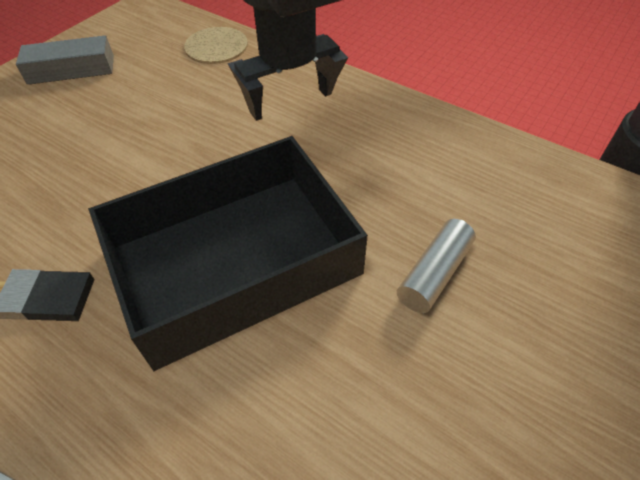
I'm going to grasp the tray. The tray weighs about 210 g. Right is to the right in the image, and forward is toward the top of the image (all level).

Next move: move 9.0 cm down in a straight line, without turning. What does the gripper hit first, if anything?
The tray
